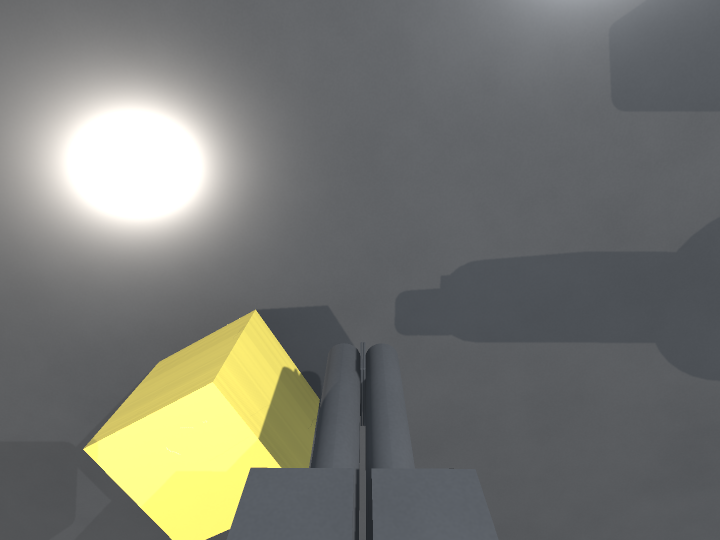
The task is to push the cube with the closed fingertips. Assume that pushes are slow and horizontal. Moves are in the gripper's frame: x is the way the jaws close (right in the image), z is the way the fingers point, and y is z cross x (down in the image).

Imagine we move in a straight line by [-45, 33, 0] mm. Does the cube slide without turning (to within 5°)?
No
